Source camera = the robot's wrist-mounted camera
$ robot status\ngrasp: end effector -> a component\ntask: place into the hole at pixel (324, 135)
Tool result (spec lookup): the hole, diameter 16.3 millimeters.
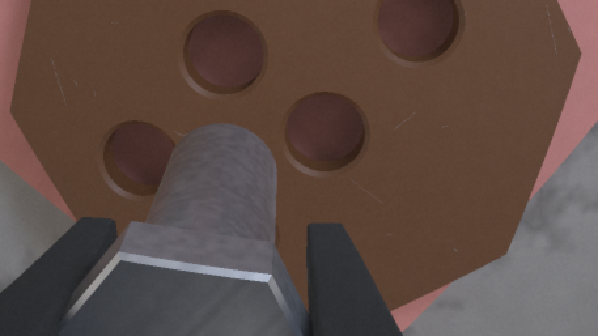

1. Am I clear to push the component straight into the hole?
Not yet. Swing the component's rear end 4° to the left and 3° nearer to the camera, pivoting on its tip. Shift the component 15.8 mm to the right and 4.2 mm further from the camera. Then slide it straight in.
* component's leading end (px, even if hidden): [223, 167]
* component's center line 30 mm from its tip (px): [200, 280]
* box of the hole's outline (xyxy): [284, 96, 365, 173]
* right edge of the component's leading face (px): [262, 174]
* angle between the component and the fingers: 0°
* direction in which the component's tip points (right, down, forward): [0.00, -0.18, 0.98]
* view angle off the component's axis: 25°
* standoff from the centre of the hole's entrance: 38.5 mm
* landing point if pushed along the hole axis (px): [251, 101]
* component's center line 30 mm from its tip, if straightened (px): [184, 263]
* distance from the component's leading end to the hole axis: 16.3 mm
